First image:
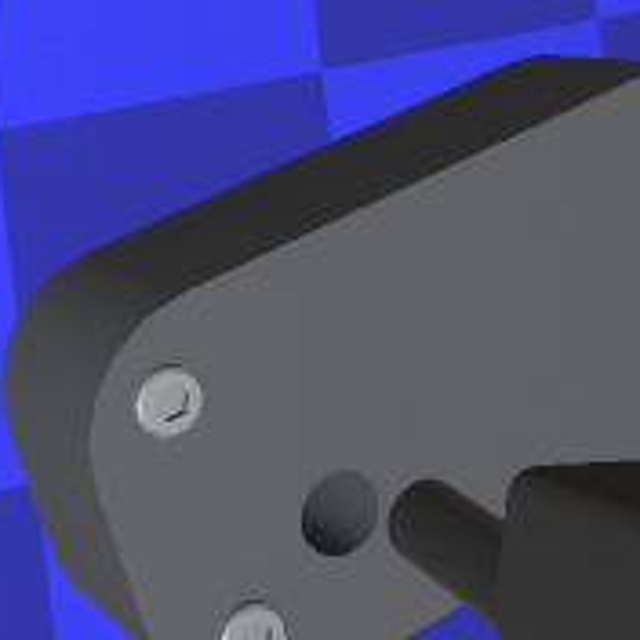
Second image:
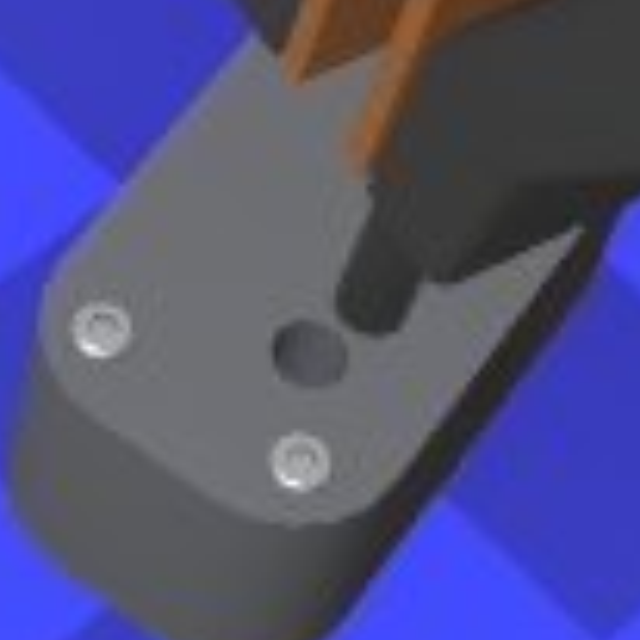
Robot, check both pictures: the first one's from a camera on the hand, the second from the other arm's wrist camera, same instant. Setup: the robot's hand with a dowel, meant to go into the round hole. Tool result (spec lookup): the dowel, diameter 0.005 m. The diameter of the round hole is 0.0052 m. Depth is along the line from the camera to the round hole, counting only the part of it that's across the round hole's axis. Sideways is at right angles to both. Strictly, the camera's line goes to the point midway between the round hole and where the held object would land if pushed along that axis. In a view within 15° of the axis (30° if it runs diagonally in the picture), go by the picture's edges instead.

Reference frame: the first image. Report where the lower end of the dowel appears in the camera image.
(424, 519)
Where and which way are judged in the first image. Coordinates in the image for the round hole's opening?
(340, 513)
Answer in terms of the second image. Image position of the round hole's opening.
(310, 354)
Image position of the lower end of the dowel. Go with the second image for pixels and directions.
(370, 303)
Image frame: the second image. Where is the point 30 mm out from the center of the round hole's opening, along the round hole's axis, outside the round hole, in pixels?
(391, 114)
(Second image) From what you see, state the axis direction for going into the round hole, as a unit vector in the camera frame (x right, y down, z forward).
[-0.04, 0.63, 0.78]
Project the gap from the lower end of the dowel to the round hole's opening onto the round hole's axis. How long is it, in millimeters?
3.5 mm
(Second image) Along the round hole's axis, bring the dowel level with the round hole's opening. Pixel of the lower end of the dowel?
(361, 329)
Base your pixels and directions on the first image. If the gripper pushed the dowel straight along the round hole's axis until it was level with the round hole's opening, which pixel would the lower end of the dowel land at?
(401, 507)
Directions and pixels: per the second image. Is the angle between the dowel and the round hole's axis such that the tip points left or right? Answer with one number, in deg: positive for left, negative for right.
+2
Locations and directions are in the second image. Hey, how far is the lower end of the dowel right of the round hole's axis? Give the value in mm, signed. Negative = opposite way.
+2.6
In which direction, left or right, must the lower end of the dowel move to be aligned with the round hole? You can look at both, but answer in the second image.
Left
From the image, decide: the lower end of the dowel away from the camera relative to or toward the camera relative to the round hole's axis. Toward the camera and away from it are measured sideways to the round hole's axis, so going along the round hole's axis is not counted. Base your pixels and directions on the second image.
Away
